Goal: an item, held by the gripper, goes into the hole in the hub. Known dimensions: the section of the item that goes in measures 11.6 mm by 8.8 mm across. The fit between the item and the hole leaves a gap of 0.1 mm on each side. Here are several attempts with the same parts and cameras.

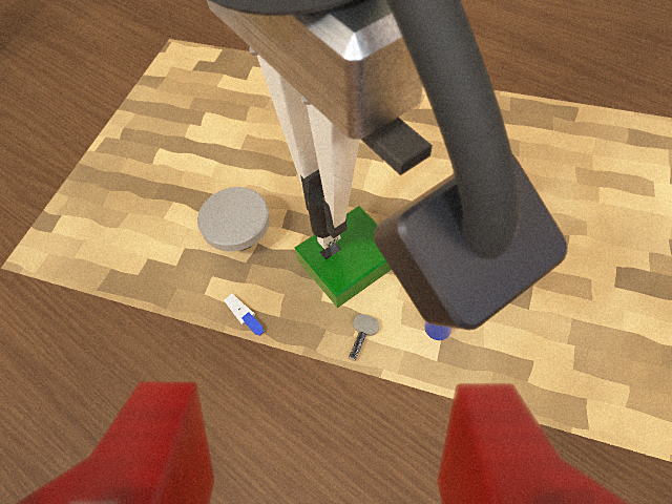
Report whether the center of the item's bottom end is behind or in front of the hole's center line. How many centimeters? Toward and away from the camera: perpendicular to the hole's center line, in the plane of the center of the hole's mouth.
0.0 cm
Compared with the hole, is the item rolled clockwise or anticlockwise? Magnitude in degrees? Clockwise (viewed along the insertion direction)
0°
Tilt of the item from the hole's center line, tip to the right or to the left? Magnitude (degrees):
0°
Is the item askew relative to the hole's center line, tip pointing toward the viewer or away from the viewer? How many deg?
0°
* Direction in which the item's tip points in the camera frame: [0.06, 0.51, 0.86]

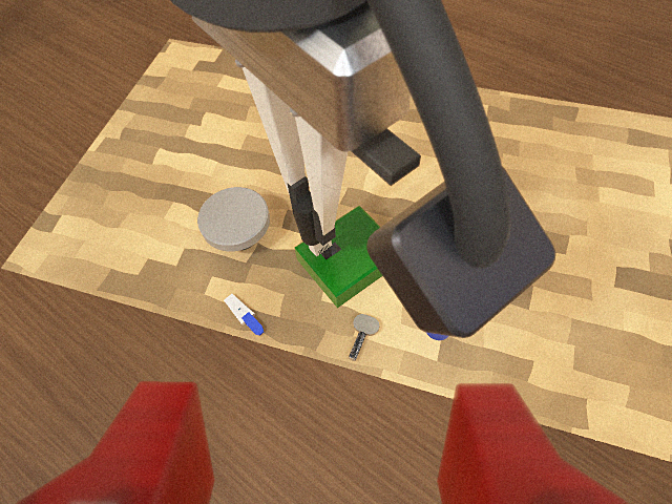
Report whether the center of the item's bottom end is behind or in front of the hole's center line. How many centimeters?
In front, 0.3 cm
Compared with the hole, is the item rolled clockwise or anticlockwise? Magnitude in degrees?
Anticlockwise, 3°
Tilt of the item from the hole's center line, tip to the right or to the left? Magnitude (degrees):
Right, 4°
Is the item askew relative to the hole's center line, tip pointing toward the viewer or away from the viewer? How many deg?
Toward, 2°
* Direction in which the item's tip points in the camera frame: [0.13, 0.52, 0.84]

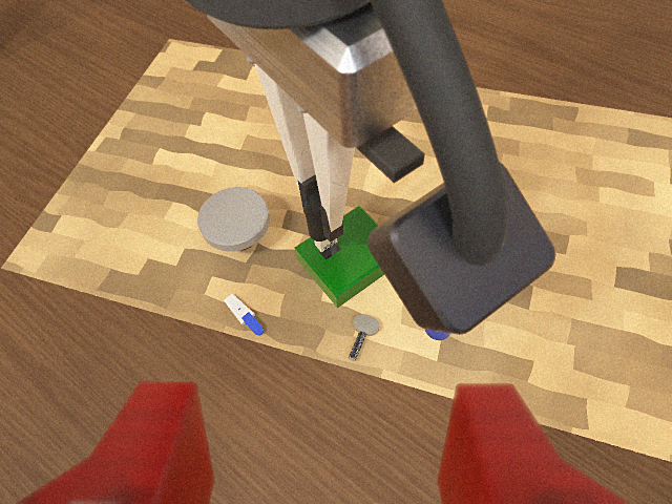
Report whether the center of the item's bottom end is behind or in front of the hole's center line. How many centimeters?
Behind, 0.1 cm
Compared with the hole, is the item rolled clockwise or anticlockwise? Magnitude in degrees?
0°
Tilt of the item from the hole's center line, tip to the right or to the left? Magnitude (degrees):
0°
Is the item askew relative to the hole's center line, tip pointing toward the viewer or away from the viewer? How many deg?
0°
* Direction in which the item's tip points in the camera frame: [0.06, 0.51, 0.86]

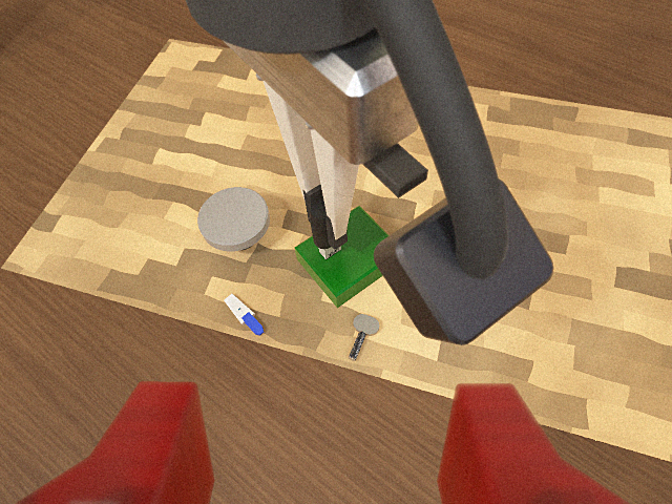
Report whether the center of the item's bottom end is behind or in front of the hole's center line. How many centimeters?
0.0 cm
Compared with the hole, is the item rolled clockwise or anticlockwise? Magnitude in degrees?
0°
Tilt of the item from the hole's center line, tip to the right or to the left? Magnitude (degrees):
0°
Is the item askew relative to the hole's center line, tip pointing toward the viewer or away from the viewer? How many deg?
0°
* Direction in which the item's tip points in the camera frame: [0.06, 0.51, 0.86]

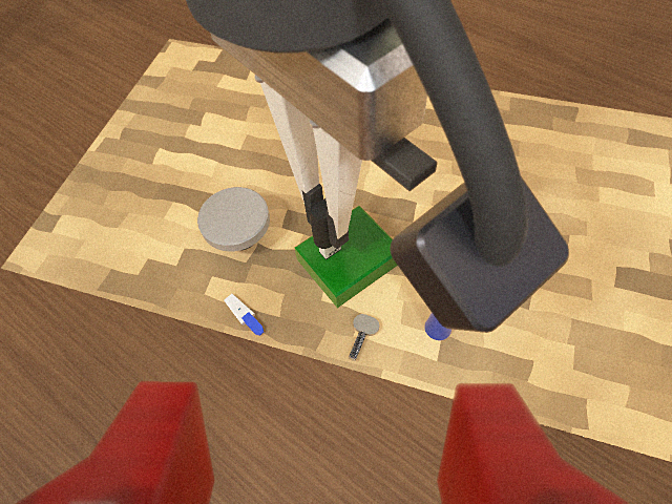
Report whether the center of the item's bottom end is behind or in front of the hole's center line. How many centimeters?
0.0 cm
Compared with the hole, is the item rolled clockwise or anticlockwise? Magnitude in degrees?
0°
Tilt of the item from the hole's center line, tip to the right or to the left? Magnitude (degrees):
0°
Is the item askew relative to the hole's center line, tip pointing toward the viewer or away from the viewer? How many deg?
0°
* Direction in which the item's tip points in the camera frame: [0.06, 0.51, 0.86]

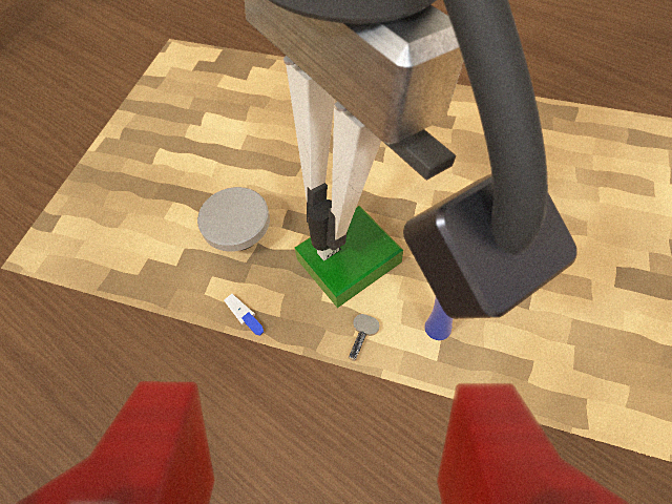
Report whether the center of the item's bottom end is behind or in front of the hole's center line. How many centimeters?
In front, 0.1 cm
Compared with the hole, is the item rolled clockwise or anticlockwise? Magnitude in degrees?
0°
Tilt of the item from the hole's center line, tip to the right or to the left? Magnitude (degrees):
0°
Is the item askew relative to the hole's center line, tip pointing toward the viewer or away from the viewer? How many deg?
0°
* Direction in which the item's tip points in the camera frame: [0.06, 0.51, 0.86]

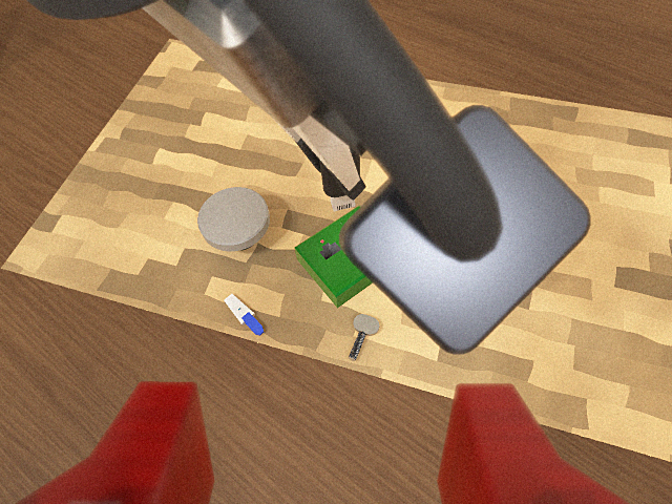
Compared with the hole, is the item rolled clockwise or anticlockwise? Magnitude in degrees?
Clockwise, 23°
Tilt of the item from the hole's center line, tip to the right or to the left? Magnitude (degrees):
0°
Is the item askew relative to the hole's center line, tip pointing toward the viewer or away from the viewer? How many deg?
0°
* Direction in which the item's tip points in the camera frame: [0.06, 0.50, 0.86]

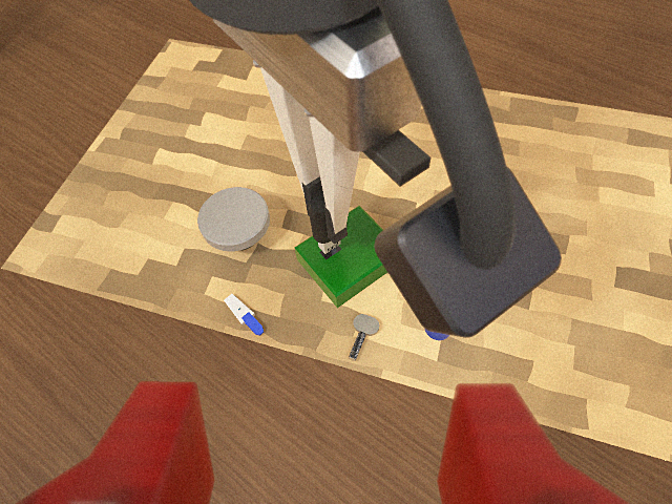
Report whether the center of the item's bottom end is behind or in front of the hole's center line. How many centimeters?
0.0 cm
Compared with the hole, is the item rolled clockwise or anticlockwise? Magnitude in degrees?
0°
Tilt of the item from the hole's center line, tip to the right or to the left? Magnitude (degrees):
0°
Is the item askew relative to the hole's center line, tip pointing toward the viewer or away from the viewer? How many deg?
0°
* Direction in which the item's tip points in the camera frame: [0.06, 0.51, 0.86]
